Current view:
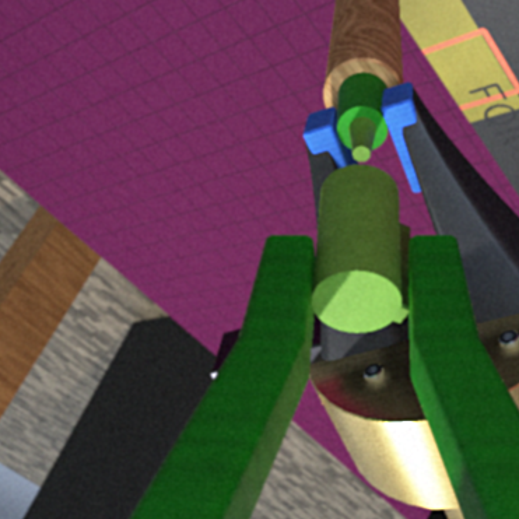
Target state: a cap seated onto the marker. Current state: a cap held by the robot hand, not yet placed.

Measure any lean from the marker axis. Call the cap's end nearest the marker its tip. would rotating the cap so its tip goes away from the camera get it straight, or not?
yes
